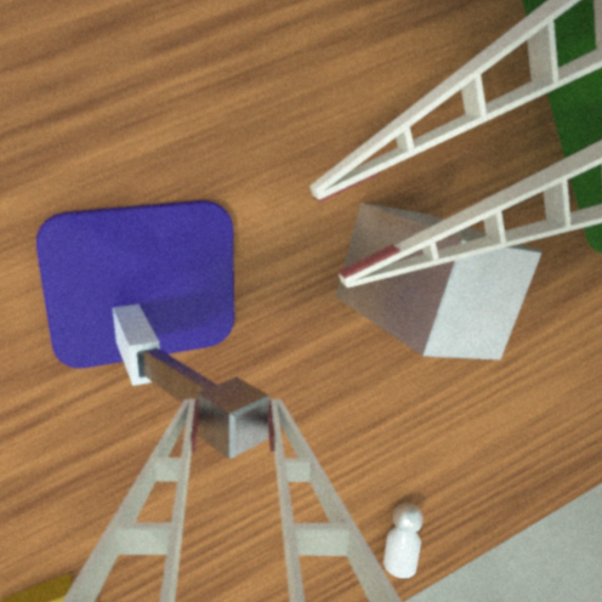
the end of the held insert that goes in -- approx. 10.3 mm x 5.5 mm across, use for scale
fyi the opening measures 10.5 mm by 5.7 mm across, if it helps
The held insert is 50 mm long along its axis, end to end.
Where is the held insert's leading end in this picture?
(151, 362)
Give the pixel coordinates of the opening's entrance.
(145, 363)
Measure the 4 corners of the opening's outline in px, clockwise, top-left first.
(136, 351), (153, 348), (155, 375), (138, 378)
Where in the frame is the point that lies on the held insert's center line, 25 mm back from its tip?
(196, 392)
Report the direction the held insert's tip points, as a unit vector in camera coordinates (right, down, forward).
[-0.65, -0.30, 0.70]
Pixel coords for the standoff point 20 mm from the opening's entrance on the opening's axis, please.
(158, 392)
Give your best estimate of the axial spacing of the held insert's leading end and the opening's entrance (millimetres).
2.8
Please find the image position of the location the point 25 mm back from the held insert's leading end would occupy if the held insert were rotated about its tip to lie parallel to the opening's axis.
(169, 399)
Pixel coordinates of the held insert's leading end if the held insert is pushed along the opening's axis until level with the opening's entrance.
(149, 358)
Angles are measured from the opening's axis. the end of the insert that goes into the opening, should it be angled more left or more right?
right
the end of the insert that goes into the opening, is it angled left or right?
left
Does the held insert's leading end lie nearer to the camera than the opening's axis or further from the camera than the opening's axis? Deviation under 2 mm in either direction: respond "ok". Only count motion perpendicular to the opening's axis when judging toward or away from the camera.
ok
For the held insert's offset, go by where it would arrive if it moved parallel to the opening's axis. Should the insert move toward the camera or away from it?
away
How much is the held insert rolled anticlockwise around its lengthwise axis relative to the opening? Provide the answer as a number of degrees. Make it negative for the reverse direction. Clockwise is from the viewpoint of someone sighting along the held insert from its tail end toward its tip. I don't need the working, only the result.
-1.1
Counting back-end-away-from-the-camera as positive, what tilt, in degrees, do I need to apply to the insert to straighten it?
-6.9 degrees
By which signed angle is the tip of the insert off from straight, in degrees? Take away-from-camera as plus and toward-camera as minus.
-6.9°
